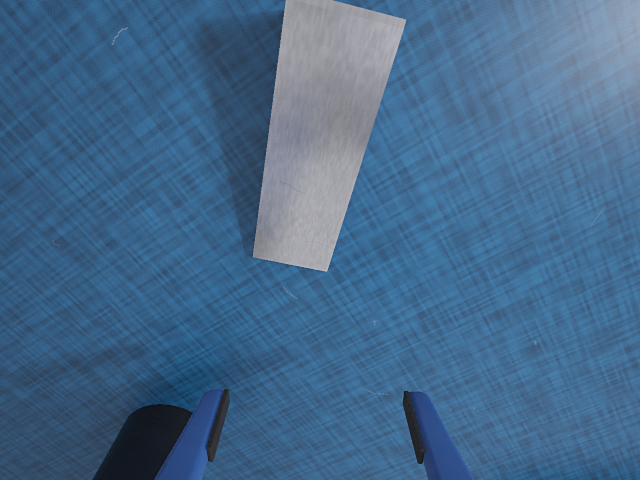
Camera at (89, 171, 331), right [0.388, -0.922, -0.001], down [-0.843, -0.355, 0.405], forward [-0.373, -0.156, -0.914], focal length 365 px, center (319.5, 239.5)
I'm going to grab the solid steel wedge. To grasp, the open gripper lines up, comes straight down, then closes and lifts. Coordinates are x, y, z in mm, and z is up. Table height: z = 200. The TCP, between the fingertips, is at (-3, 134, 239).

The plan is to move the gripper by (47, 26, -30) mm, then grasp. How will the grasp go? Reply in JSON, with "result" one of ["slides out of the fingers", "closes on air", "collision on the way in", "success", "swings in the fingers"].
{"result": "slides out of the fingers"}

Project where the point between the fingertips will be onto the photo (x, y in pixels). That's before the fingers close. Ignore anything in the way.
(300, 216)

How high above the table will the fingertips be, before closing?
8 mm
